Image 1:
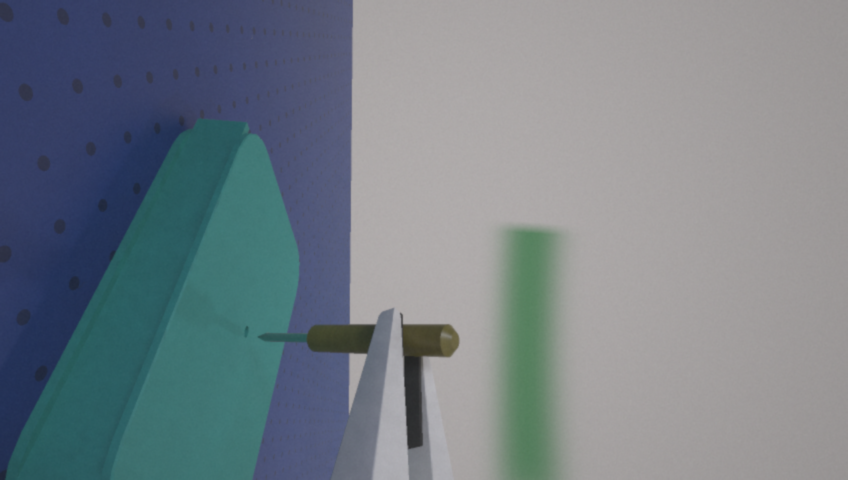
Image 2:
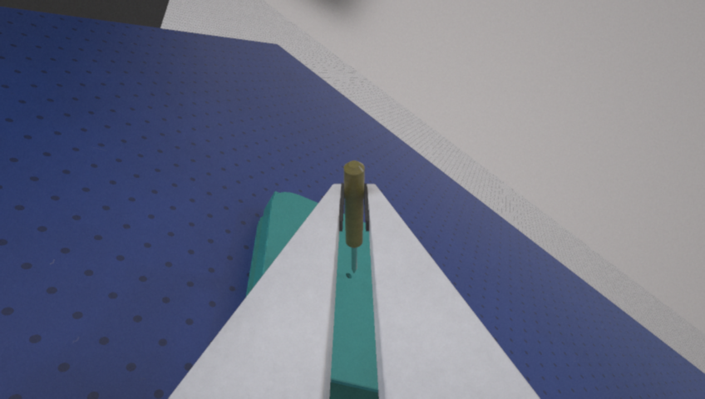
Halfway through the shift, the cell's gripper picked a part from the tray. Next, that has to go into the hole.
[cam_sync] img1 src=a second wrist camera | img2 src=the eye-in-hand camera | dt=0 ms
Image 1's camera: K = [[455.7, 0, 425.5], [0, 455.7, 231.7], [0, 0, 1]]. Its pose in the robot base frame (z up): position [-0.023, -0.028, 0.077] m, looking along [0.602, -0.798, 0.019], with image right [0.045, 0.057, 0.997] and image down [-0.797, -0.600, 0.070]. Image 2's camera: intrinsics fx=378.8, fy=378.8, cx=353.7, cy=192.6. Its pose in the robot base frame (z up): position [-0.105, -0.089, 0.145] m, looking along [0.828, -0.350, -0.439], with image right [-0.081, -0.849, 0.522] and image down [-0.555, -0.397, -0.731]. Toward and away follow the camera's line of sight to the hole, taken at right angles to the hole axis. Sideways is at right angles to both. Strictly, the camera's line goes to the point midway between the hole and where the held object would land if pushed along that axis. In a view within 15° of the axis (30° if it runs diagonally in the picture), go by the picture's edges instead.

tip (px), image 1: (257, 337)
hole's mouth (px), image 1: (246, 331)
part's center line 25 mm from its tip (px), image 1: (309, 338)
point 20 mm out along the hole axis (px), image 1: (304, 335)
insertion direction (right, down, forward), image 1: [-1.00, -0.07, -0.02]
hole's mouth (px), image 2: (348, 275)
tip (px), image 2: (354, 273)
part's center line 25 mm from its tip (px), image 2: (354, 244)
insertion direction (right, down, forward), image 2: [-0.52, 0.73, 0.44]
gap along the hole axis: 4 mm
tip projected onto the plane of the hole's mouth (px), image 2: (350, 277)
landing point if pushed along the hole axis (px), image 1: (245, 336)

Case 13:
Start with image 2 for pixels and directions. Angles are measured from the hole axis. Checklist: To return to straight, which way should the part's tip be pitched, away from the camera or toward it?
The tip should be pitched 28° toward the camera.

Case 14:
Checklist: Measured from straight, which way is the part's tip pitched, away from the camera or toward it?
The tip is pitched 28° away from the camera.

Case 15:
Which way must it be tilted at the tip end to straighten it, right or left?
left

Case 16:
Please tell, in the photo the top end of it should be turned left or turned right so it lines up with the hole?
right

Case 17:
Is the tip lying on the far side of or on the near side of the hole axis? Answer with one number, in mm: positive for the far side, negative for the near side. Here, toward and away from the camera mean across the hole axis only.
-1

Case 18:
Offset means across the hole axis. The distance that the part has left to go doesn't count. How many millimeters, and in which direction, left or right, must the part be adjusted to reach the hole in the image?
1 mm, left

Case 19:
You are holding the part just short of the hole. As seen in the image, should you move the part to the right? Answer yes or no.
No

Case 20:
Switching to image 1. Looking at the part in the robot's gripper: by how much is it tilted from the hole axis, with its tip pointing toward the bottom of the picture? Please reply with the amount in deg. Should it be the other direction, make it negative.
2

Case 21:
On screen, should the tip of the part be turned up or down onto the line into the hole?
up
